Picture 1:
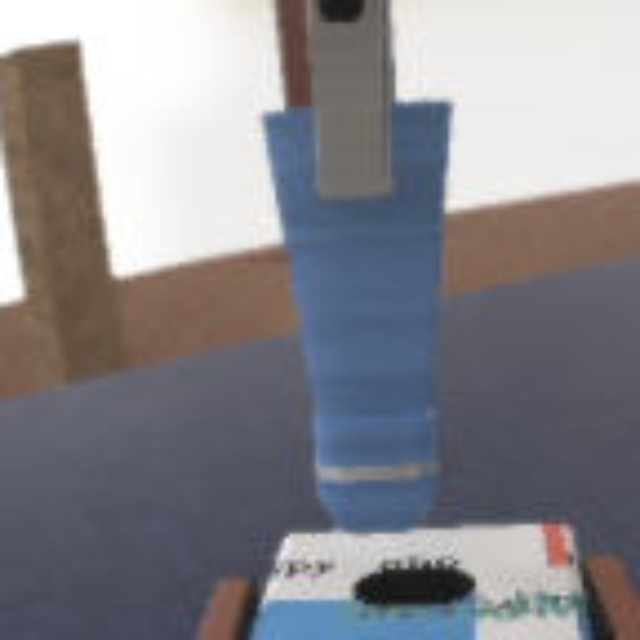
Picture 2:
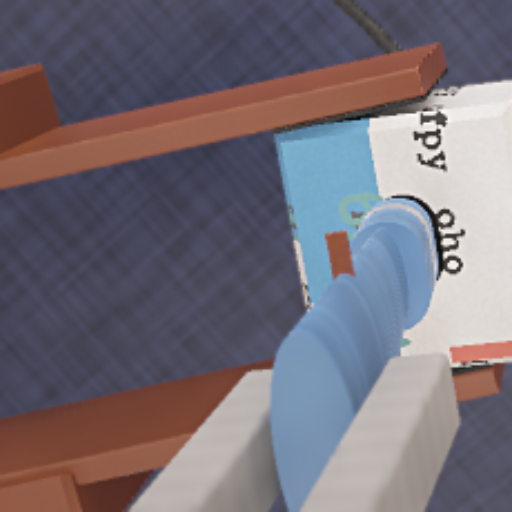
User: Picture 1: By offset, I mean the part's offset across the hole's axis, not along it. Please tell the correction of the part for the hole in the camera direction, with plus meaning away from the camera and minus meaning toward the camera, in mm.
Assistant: -2.9 mm
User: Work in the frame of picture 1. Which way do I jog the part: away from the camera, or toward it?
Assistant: toward
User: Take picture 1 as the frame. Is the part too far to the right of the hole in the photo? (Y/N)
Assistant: N
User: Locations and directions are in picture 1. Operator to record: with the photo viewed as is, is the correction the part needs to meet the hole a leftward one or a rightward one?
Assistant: Rightward
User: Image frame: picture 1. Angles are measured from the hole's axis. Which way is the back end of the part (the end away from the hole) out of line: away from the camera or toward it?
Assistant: Away from the camera
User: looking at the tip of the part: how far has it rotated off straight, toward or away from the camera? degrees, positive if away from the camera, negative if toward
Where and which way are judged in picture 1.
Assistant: -8.9°
